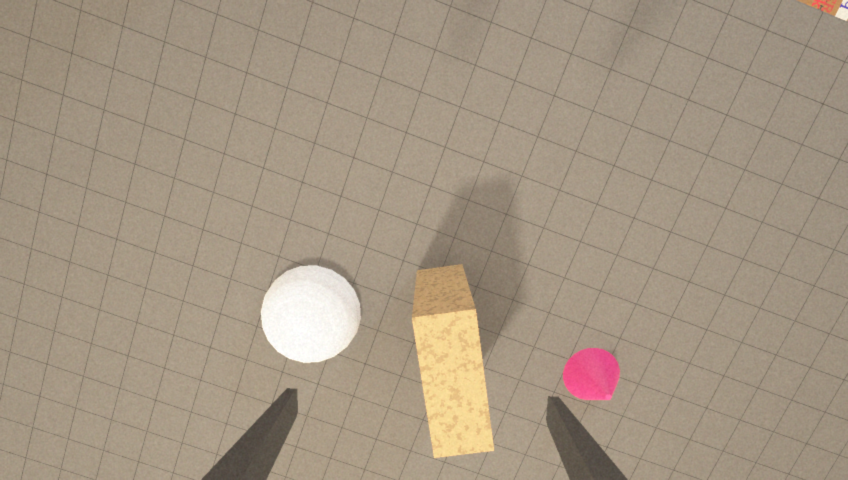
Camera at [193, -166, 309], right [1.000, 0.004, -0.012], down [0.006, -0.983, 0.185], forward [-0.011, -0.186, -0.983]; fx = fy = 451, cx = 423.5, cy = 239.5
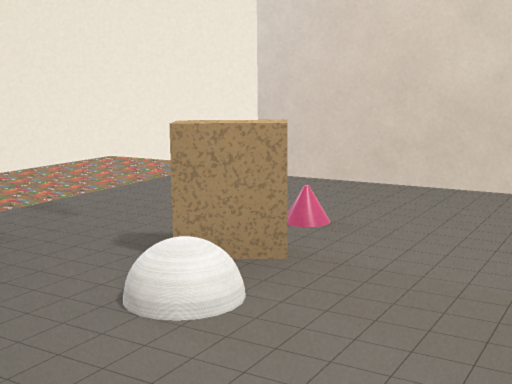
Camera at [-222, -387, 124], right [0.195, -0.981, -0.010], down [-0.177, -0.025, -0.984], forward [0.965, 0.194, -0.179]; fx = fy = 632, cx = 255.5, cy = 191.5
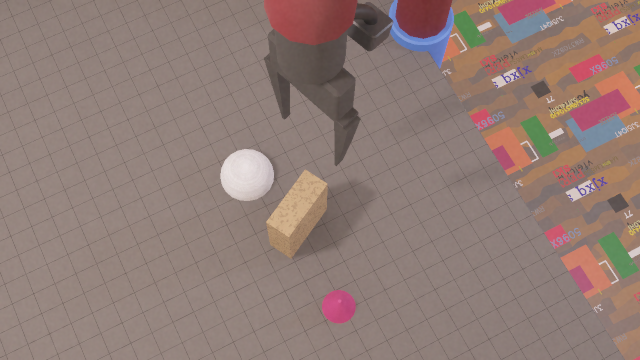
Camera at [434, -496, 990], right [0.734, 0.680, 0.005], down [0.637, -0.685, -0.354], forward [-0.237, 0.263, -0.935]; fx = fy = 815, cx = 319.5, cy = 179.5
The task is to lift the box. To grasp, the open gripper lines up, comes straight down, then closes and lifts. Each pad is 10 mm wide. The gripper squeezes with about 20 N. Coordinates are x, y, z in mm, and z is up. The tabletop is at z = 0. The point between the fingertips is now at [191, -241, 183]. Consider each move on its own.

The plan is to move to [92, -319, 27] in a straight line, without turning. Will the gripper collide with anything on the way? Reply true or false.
false

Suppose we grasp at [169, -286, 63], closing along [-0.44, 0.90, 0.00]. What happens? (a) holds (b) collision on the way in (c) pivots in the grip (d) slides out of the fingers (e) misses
e

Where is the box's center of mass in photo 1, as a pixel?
[450, 347]

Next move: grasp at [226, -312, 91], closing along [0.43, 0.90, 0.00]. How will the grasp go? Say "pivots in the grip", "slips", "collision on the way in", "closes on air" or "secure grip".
slips

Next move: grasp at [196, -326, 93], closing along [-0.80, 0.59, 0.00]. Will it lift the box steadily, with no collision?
No.

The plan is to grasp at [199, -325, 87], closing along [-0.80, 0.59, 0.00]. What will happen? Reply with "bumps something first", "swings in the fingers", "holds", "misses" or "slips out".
slips out

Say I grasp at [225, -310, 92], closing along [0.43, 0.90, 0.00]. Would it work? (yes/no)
no

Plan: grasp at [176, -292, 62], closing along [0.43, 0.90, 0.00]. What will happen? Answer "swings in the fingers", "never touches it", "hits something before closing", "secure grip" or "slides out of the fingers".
hits something before closing

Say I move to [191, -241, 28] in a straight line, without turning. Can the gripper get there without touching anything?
Yes

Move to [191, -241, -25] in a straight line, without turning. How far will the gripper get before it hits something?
About 183 mm

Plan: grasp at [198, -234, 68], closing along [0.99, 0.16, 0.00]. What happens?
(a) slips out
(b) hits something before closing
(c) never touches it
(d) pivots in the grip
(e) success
c

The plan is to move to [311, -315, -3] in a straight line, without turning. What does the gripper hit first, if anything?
The box

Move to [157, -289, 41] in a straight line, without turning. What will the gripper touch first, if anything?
The box
